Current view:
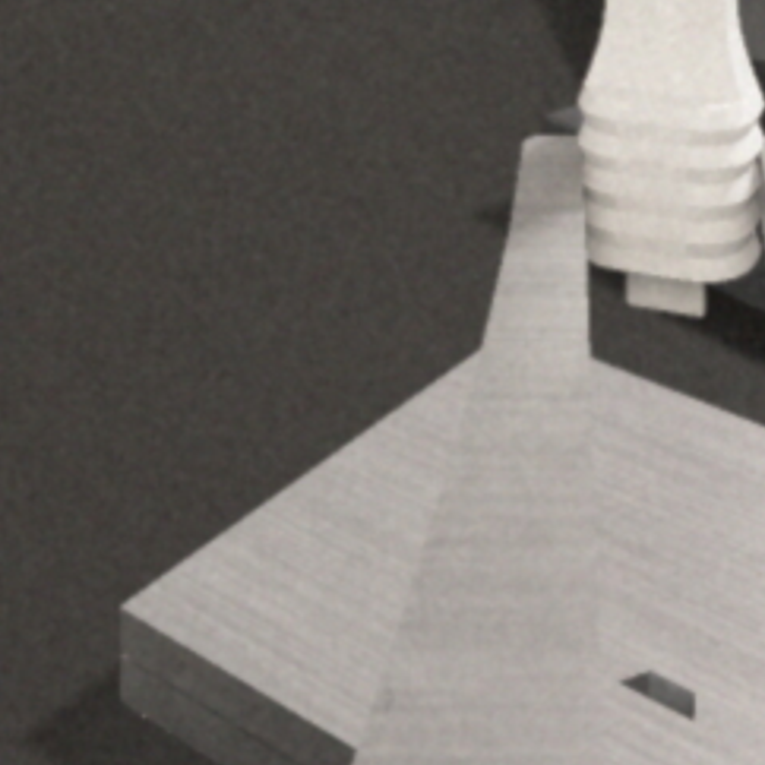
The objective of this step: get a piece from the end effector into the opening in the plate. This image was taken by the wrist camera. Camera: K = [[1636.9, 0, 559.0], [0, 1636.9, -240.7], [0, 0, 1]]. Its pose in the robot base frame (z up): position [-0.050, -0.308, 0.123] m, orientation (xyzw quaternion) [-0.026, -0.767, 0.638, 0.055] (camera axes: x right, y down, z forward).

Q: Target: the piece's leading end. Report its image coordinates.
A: (668,304)
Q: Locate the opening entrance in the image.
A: (663,691)
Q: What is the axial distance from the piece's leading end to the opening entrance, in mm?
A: 39.1 mm
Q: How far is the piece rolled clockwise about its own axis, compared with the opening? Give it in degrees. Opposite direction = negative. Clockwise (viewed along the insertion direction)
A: -13
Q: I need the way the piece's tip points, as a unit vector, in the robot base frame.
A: [-0.05, 0.04, -1.00]
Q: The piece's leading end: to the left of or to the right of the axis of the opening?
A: left
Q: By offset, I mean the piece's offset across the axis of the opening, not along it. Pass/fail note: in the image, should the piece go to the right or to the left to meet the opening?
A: To the right
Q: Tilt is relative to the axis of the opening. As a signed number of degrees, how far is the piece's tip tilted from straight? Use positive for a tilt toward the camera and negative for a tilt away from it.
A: +2°
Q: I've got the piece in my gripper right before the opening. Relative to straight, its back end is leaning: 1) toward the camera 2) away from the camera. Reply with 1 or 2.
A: 2
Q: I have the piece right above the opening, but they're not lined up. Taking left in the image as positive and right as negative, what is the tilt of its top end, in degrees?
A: 3°
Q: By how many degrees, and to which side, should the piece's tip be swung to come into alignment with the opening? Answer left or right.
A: 3 degrees, left
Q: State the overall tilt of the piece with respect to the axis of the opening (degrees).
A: 4°
